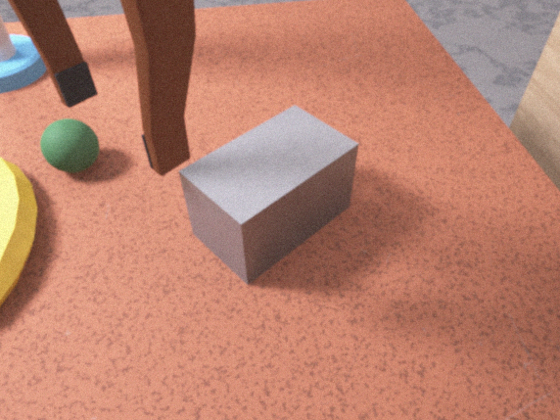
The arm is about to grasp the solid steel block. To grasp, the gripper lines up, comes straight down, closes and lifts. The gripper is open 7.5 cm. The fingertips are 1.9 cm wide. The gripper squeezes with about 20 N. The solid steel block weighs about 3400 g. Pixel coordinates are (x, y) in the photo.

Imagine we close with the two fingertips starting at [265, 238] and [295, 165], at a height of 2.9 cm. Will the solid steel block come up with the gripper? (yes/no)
no
